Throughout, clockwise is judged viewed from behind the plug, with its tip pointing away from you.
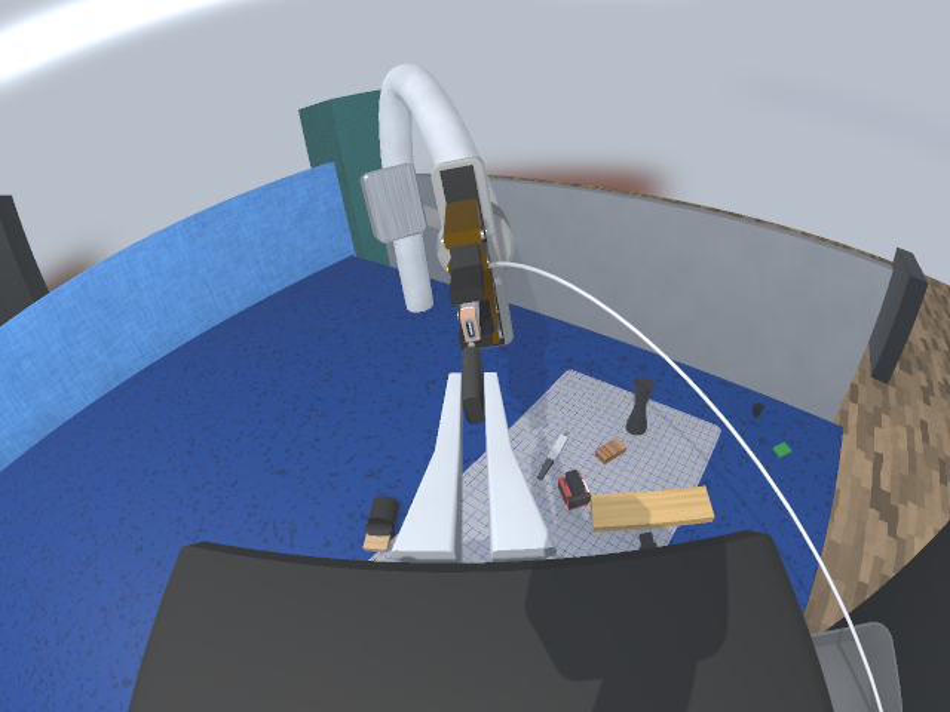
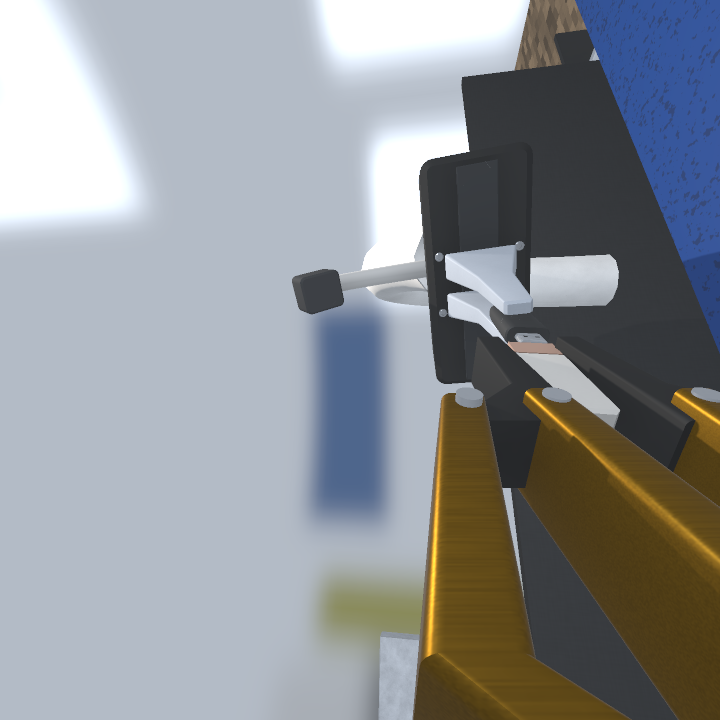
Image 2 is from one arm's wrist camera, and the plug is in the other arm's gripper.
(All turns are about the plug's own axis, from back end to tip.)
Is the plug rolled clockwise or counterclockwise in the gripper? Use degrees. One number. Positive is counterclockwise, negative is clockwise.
9

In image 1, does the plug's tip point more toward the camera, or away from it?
away
